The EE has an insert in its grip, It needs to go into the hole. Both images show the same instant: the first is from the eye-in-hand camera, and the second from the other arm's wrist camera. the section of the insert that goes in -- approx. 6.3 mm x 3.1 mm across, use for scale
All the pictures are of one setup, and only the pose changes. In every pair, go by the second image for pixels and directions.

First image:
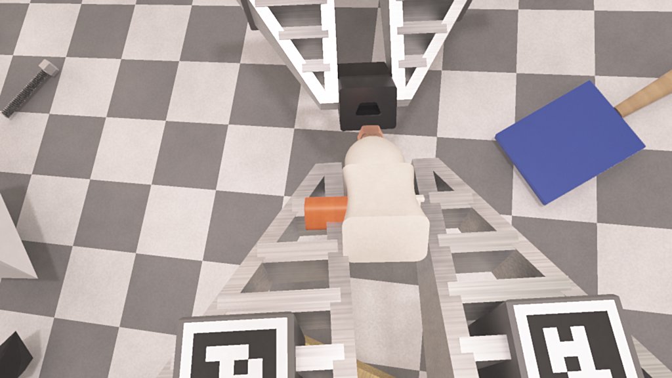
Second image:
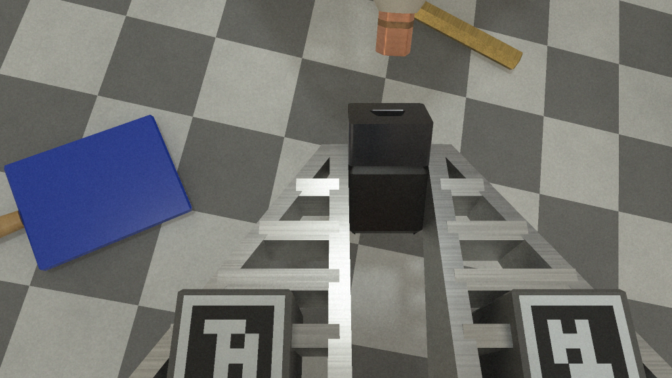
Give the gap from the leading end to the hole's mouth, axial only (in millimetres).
10.5 mm

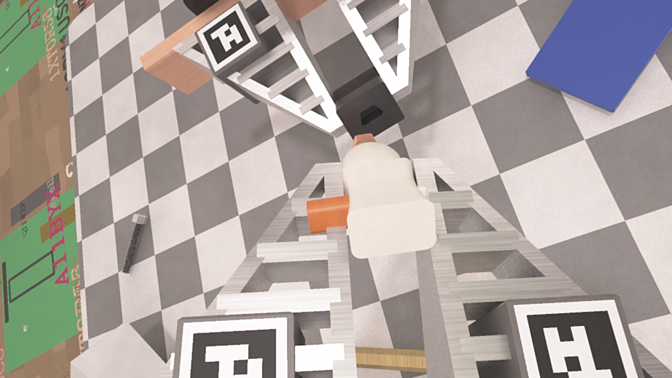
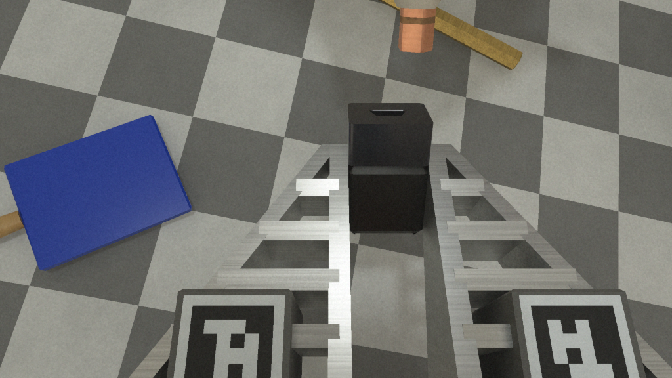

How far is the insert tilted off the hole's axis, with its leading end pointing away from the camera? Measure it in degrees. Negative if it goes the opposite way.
-1.1

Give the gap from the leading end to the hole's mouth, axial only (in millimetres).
11.1 mm

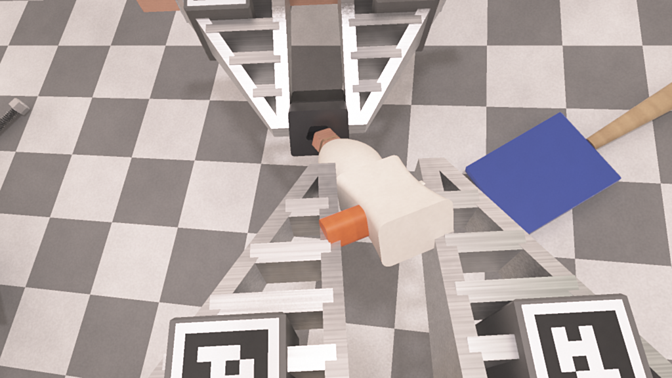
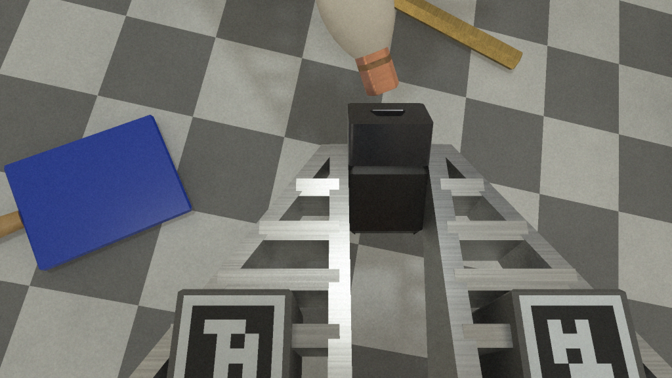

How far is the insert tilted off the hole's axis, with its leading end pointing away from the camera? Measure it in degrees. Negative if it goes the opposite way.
-4.1

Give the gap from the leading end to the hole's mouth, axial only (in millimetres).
4.5 mm

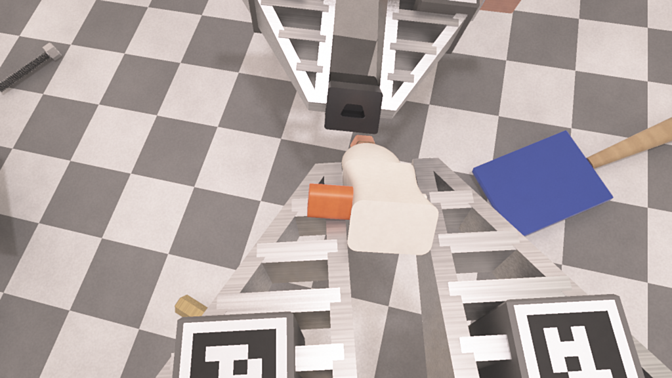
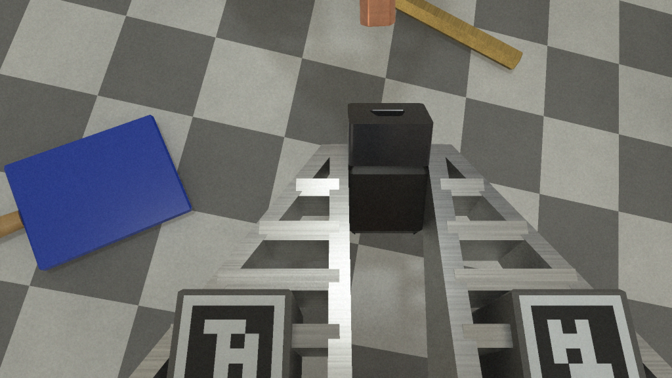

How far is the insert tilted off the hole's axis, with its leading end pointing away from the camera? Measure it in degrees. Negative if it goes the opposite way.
0.3

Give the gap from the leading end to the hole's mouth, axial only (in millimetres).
15.2 mm

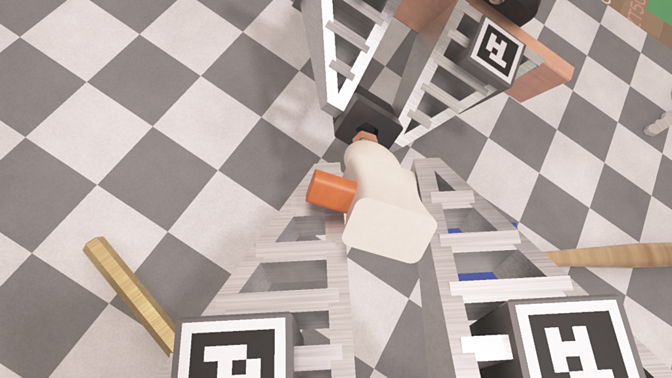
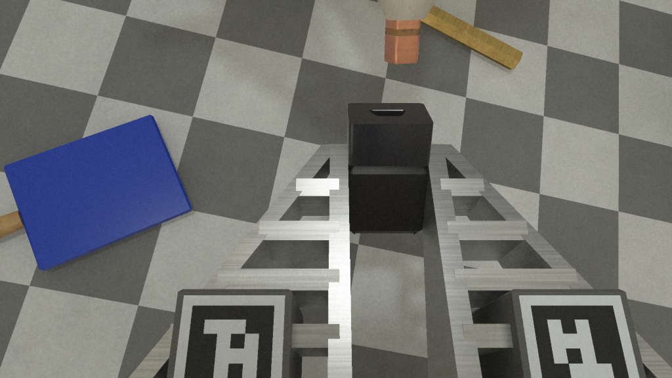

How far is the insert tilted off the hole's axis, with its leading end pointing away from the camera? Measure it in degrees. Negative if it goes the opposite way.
-1.3

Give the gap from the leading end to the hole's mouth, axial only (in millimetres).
9.5 mm
